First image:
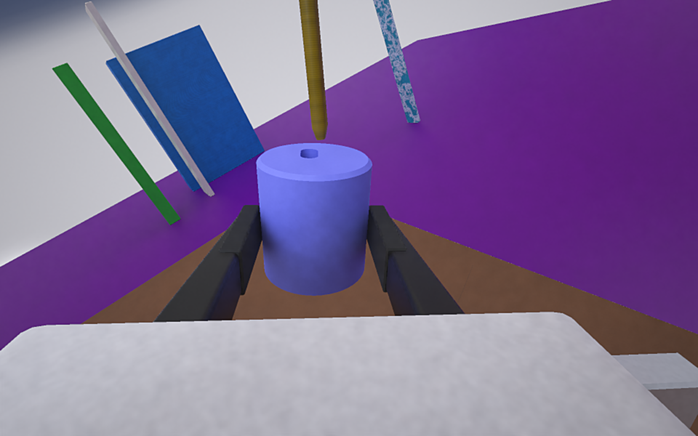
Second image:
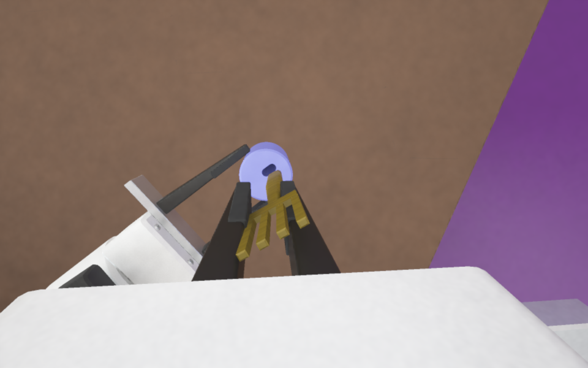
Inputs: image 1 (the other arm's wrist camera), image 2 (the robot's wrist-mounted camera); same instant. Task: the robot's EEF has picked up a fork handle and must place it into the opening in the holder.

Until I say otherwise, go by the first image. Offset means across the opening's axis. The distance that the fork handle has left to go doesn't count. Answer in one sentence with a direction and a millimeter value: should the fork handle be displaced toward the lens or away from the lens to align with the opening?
It should be displaced 1.8 mm toward the lens.
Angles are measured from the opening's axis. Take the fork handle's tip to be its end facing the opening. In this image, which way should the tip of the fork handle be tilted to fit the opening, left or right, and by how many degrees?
Left, 5.7 degrees
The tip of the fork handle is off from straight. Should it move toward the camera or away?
away
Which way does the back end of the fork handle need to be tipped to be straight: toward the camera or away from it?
The back end needs to be tipped toward the camera.
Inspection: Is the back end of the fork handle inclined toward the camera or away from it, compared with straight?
The back end is inclined 2.8° away from the camera.
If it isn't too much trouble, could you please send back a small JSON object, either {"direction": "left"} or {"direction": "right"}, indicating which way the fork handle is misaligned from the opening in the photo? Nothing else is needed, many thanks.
{"direction": "right"}
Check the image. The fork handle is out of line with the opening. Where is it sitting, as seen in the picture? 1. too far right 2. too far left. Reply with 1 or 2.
1
